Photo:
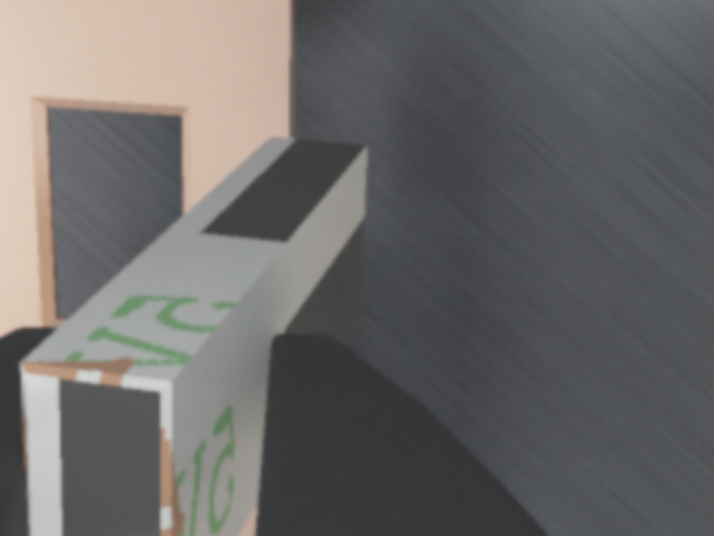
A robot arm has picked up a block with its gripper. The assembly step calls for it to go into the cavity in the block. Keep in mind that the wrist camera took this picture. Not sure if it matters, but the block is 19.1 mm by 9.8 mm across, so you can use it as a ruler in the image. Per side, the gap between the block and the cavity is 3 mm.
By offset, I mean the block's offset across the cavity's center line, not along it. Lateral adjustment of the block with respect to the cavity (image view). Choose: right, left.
Left
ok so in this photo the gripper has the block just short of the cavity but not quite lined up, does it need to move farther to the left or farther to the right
farther to the left
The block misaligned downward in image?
No
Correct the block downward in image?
Yes
